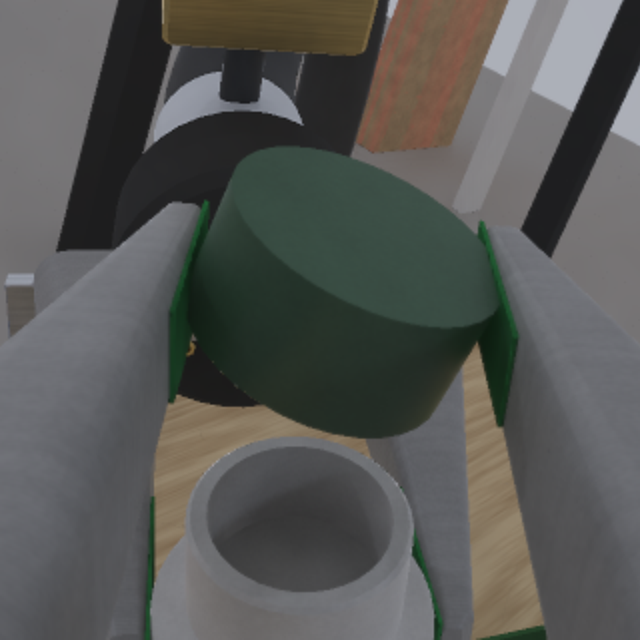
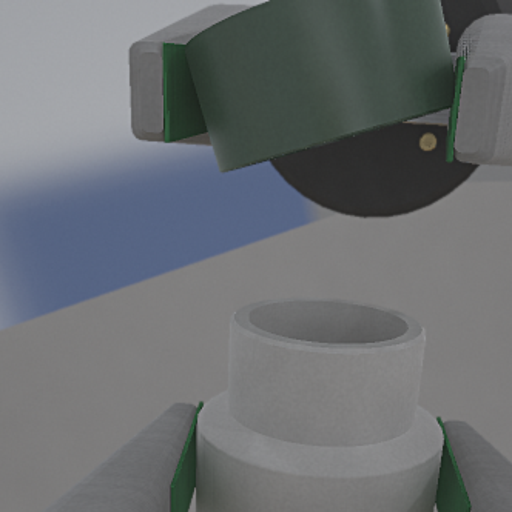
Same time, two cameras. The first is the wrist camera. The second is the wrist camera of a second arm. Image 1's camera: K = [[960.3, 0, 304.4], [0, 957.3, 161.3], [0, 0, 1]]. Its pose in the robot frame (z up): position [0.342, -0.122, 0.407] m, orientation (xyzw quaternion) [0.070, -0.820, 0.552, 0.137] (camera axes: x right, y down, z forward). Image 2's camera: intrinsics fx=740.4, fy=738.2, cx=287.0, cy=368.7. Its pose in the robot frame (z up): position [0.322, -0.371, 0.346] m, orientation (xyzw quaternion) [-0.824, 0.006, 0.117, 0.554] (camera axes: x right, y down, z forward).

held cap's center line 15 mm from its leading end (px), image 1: (356,254)
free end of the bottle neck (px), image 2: (327,320)
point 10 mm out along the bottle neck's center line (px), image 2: (331,266)
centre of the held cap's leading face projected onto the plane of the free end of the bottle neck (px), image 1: (302,494)
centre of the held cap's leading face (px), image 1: (315,334)
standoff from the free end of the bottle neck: 32.0 mm
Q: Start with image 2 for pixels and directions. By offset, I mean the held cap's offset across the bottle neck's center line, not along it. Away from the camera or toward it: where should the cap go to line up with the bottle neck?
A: Away from it
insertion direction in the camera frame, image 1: [-0.06, 0.89, 0.45]
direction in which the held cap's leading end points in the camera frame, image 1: [-0.38, 0.82, 0.42]
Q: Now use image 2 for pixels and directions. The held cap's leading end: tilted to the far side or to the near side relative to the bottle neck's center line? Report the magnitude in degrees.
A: near side, 2°
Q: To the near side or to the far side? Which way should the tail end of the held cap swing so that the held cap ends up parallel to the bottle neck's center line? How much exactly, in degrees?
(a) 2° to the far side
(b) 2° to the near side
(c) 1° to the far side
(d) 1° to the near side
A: b
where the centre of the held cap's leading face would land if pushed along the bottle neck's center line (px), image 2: (323,325)
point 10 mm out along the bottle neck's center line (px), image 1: (304,465)
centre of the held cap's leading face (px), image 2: (337,140)
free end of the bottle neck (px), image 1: (300,513)
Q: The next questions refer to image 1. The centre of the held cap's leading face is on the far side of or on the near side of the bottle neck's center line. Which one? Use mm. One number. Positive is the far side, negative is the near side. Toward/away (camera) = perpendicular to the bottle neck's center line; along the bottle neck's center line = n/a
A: 3.9
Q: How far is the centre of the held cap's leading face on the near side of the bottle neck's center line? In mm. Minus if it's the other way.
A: -3.9
